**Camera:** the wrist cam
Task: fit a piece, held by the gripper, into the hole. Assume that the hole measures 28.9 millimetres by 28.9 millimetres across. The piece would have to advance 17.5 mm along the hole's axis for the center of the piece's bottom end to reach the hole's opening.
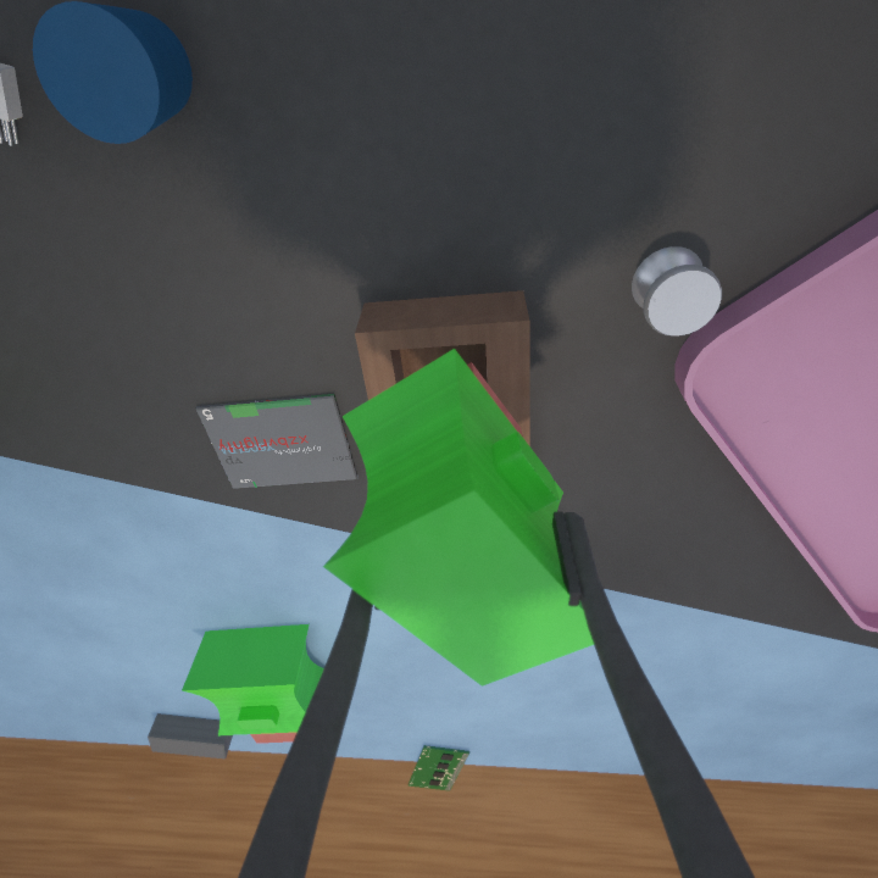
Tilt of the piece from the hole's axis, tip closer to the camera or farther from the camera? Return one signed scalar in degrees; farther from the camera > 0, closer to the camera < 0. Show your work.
If it were straight, the piece would be seen about 35° from end-on
It's seen about 37° from end-on
Its rear end leans 37 - 35 = 2° farther from the camera, so its tip points closer to the camera
So: -2
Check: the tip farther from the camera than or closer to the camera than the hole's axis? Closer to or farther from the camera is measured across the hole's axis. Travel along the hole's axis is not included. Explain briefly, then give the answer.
Tip at (455, 416), hole at (442, 387)
Gap along the axis ≈ 17.5 mm
Pushed straight in, it lands at (456, 384)
Its miss has a component of 2.8 px closer to the camera
Scale that way ≈ 2.67 px/mm
Offset = 2.8 / 2.67 = 1.0 mm
So: Closer
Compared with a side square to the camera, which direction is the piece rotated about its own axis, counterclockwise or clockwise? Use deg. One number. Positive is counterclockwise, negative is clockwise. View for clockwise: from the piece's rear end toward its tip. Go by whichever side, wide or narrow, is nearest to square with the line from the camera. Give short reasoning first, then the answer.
Across its tip, its midline runs from (418, 437) to (494, 395)
Square to the camera, that would run from (410, 422) to (500, 411)
So it's rolled about 27° counterclockwise
So: 27
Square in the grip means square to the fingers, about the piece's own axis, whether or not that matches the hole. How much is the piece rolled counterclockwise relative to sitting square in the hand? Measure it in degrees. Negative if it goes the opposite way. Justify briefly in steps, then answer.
Across its tip, its midline runs from (418, 437) to (494, 395)
Square in the fingers, that would run from (410, 419) to (500, 414)
So it's rolled about 31° counterclockwise
So: 31
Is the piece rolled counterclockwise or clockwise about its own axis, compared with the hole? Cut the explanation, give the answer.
Counterclockwise
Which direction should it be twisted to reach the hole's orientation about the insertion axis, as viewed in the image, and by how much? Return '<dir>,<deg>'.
clockwise,28
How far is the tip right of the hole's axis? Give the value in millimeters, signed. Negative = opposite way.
4.4
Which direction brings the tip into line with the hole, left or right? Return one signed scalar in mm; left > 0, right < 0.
4.4
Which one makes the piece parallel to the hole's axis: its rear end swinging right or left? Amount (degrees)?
5° left
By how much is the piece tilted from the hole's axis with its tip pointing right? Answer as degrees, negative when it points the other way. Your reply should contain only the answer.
-5
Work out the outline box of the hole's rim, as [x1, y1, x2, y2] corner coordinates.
[390, 343, 489, 426]
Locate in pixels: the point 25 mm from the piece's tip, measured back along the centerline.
(462, 475)
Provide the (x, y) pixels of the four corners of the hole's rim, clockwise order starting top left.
(390, 350), (485, 343), (489, 421), (403, 426)
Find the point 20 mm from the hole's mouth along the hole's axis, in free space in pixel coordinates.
(440, 424)
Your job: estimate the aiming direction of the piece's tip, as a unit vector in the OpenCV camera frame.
[-0.05, -0.63, 0.77]
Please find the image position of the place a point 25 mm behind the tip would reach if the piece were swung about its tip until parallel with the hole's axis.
(454, 473)
